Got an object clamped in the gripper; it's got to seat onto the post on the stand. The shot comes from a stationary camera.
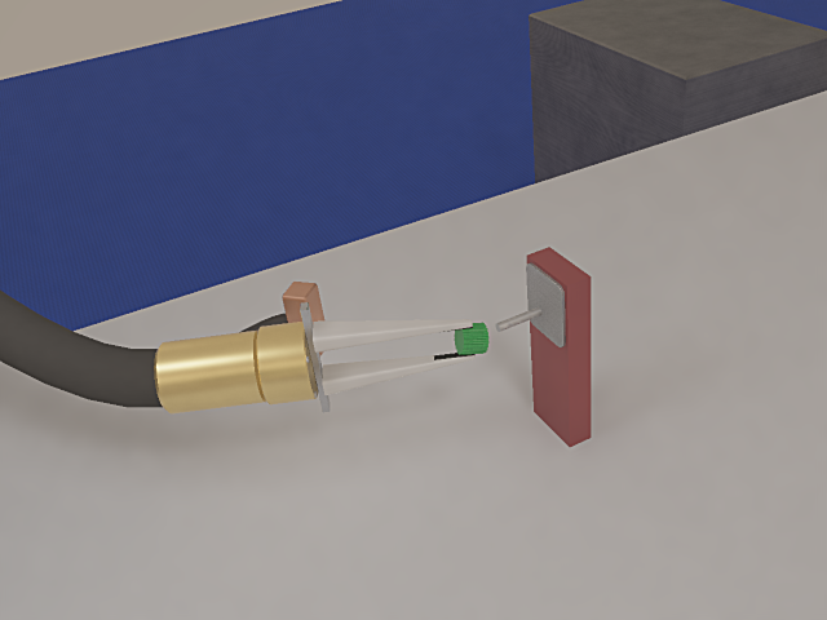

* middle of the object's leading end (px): [483, 338]
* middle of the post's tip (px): [497, 327]
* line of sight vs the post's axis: 67.0 deg
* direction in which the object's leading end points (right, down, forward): [0.96, -0.04, 0.27]
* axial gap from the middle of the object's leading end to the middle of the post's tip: 14.9 mm
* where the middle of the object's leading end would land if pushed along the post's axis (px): [499, 331]
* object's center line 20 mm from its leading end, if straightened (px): [461, 346]

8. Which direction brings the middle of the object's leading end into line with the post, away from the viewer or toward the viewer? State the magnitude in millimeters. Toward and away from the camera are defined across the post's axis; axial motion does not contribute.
Hard to tell from this view: somewhere between 5.0 mm toward and 6.0 mm away. A closer look or another angle would help.

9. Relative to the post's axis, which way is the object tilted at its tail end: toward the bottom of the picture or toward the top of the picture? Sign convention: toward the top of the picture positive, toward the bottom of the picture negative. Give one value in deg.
+17.8

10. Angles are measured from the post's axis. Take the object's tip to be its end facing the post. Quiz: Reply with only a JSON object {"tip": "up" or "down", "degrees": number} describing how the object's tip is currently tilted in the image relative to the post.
{"tip": "down", "degrees": 17.8}
